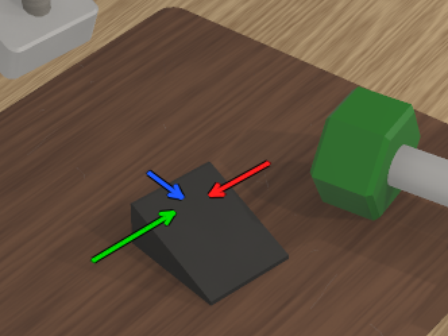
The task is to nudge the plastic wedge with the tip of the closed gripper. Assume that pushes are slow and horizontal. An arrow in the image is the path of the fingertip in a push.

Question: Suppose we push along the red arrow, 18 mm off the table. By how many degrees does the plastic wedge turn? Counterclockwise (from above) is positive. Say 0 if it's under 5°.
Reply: 12
